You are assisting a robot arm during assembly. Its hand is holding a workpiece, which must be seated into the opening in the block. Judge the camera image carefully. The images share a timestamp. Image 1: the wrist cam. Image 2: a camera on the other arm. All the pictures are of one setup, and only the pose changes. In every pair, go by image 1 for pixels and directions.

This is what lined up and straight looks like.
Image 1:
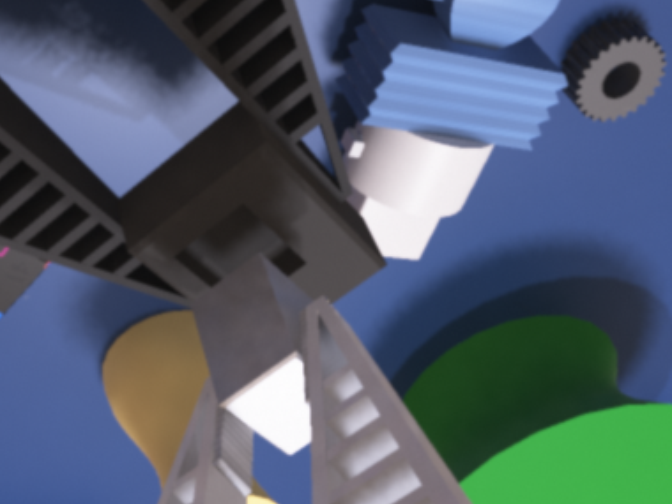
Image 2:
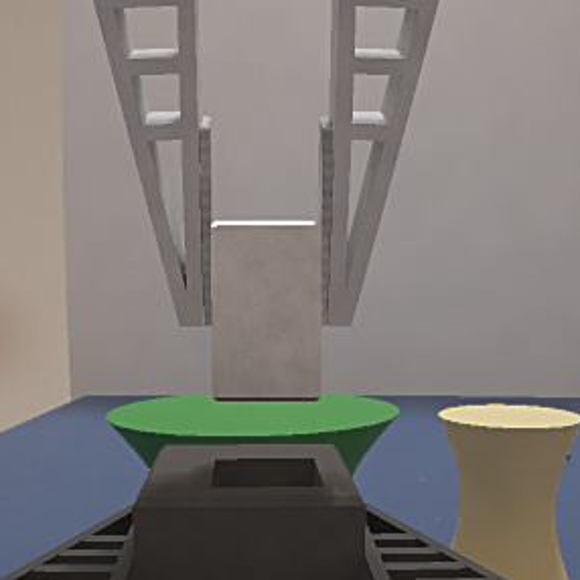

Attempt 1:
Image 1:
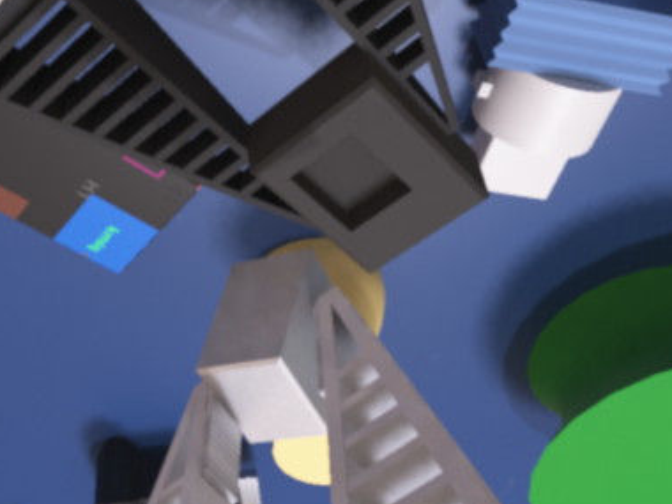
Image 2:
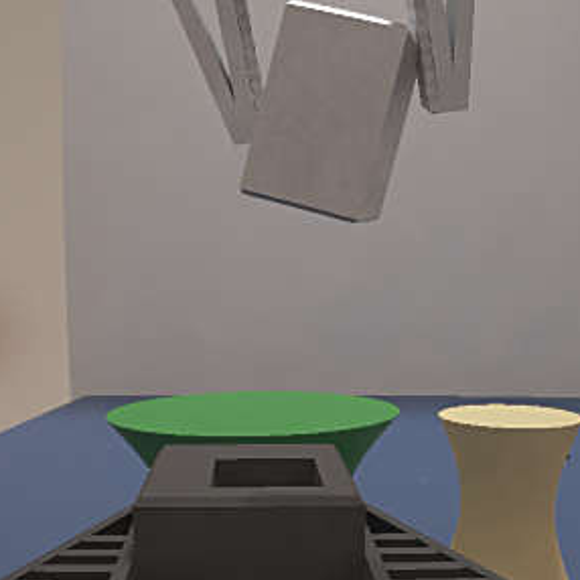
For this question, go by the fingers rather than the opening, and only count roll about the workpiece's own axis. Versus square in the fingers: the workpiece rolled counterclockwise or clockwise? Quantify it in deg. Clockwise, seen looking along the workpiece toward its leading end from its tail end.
clockwise, 13°
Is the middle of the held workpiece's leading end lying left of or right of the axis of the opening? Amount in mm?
left, 13 mm
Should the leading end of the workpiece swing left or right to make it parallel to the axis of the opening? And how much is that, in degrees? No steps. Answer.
left, 16°
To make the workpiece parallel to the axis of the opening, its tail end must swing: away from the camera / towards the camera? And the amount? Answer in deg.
0°
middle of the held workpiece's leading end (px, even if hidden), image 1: (295, 292)
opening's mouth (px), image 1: (351, 184)

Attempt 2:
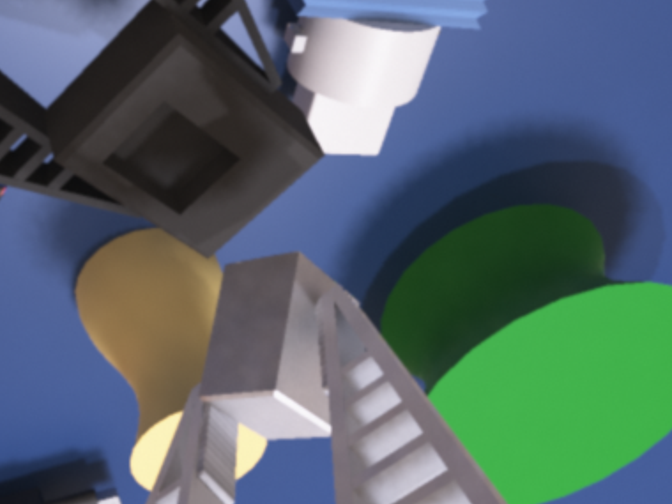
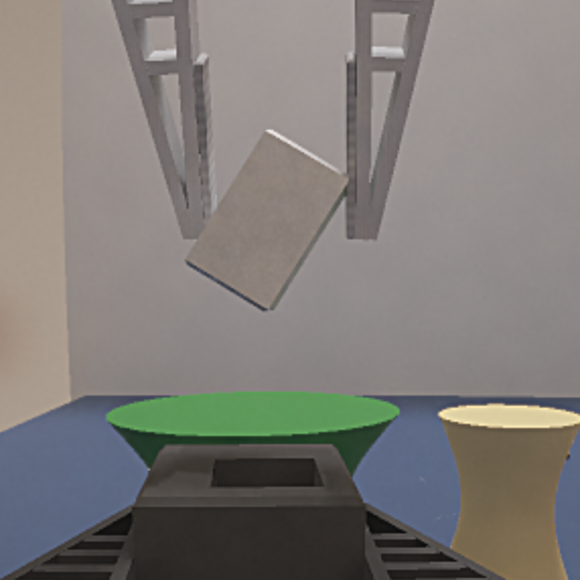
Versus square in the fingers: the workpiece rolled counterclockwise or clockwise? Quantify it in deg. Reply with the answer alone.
counterclockwise, 1°
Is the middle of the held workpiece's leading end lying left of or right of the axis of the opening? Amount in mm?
right, 12 mm
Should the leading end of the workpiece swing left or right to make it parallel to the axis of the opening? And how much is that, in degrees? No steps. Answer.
left, 29°
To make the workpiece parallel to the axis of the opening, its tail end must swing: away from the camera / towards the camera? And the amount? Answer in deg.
towards, 15°
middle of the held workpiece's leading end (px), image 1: (293, 281)
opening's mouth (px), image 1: (172, 160)
